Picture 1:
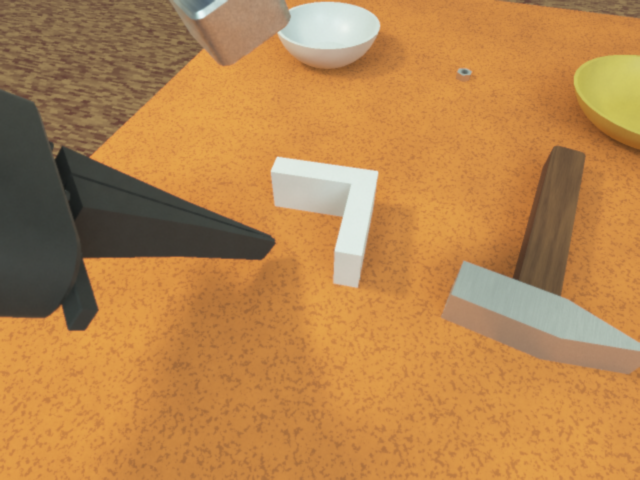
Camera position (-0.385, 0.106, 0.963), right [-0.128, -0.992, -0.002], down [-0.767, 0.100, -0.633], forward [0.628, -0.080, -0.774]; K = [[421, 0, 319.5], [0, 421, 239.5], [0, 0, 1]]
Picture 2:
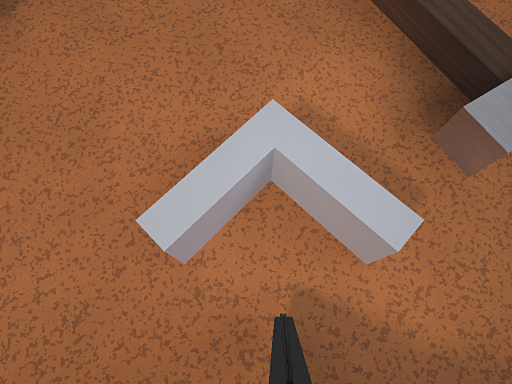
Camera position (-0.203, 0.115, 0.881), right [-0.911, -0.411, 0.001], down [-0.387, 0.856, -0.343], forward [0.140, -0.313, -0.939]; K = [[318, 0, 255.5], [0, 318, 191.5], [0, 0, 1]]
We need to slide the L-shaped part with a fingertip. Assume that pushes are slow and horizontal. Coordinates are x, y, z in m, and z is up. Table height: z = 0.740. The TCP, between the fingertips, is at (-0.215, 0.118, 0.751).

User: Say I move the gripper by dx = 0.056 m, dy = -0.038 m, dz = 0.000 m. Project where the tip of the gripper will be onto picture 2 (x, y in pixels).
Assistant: (198, 186)

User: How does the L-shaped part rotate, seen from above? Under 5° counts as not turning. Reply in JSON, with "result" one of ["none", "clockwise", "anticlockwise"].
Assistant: {"result": "clockwise"}

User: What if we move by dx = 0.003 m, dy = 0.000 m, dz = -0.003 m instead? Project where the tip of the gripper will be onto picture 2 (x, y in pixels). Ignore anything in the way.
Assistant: (274, 325)

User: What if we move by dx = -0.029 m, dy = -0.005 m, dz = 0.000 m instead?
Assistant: (359, 351)
